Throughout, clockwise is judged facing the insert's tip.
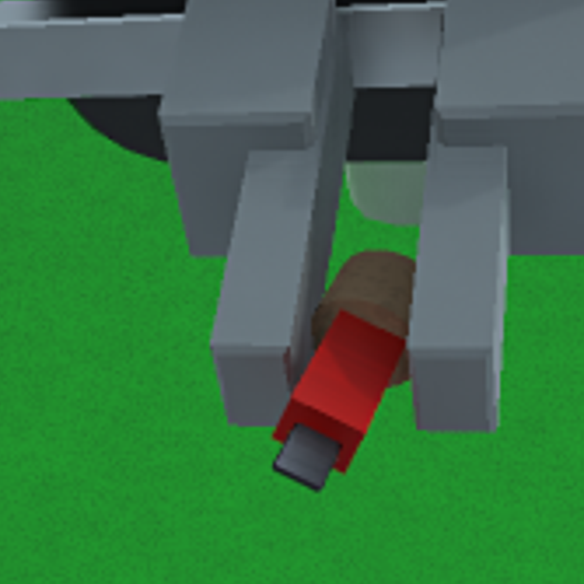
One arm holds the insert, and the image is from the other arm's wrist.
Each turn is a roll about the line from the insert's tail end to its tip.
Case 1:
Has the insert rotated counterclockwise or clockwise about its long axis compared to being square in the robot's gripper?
Clockwise
